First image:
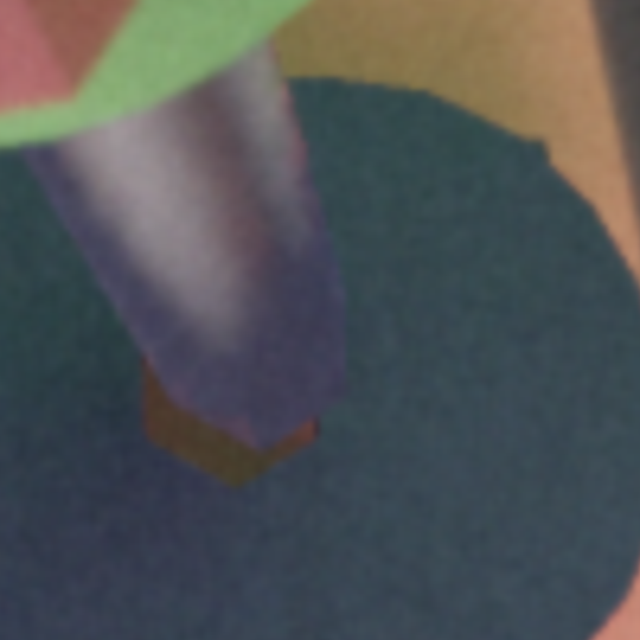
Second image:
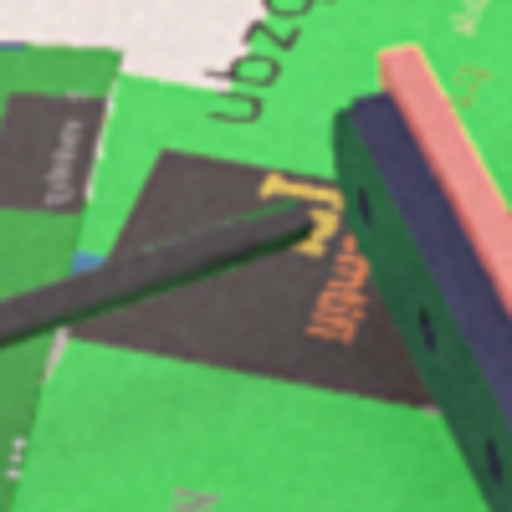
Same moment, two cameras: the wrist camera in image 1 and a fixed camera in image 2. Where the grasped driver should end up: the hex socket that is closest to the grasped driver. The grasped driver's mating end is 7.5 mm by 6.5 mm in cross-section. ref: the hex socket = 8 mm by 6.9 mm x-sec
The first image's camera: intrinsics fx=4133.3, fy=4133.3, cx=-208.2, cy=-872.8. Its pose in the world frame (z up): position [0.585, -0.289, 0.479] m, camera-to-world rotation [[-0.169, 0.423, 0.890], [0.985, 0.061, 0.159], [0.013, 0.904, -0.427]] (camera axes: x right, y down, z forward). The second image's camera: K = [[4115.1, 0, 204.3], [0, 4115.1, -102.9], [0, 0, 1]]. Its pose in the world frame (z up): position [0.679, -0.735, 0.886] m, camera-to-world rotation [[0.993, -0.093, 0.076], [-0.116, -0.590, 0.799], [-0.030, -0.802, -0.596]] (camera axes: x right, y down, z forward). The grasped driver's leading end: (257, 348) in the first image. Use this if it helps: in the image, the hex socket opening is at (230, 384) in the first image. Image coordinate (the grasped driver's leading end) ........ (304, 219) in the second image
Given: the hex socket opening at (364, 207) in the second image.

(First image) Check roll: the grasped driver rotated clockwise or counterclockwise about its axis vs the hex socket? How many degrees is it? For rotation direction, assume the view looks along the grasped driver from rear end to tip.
0°
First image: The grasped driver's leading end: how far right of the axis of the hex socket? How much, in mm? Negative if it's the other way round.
0.1
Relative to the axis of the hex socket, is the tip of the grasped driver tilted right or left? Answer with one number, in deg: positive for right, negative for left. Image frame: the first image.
9
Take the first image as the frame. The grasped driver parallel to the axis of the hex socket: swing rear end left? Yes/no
No
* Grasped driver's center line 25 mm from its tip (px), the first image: (205, 228)
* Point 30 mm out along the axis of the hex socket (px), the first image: (313, 245)
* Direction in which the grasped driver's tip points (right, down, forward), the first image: [0.17, 0.42, 0.89]
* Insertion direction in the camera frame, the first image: [0.00, 0.43, 0.90]
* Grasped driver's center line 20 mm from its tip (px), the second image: (191, 258)
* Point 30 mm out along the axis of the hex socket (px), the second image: (184, 247)
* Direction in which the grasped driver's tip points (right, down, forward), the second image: [0.90, -0.28, 0.34]
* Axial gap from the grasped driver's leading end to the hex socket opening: 9.9 mm
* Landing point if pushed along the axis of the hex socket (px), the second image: (364, 206)
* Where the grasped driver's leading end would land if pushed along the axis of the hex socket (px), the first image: (233, 389)
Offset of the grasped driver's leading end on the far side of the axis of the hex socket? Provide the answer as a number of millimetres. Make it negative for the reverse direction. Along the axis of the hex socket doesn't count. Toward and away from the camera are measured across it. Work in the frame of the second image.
-0.1
